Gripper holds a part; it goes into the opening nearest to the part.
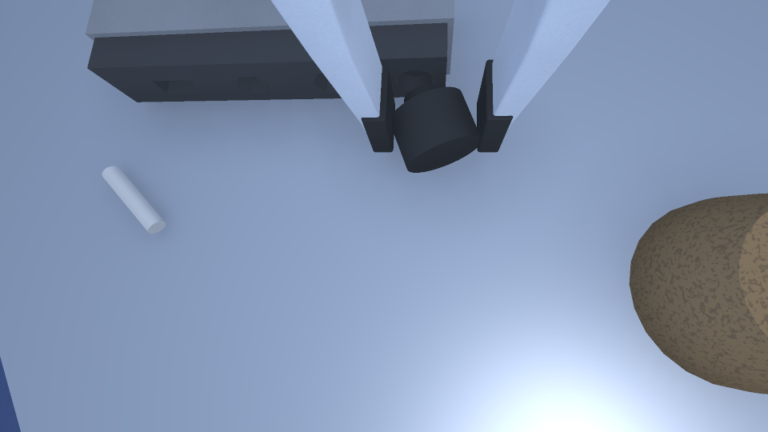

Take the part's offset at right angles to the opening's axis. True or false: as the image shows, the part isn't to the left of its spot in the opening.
True

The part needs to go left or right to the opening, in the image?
Left

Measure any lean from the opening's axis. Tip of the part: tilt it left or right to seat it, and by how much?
Right by 22°

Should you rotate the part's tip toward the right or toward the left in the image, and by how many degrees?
Toward the right, 22°

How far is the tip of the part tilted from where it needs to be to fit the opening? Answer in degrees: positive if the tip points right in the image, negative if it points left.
-22°

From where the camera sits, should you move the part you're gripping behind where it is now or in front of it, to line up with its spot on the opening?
In front
